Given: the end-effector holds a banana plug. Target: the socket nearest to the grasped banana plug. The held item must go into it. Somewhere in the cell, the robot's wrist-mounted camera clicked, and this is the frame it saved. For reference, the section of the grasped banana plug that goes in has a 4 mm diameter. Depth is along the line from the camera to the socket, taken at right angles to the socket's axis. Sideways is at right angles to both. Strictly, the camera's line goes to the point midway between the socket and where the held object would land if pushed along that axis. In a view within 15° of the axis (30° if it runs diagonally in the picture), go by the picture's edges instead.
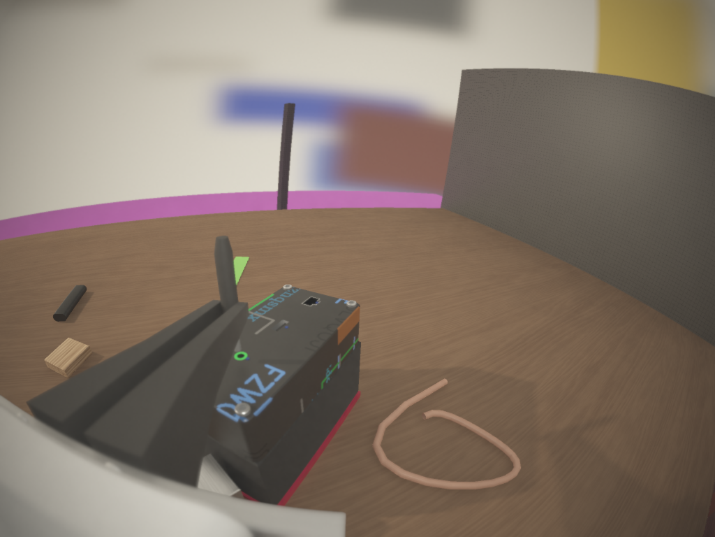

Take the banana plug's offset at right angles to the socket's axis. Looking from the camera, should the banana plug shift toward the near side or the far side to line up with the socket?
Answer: Far side

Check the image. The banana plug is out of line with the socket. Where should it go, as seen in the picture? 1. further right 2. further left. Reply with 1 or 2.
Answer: 1

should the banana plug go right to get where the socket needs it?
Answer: yes

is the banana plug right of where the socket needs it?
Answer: no
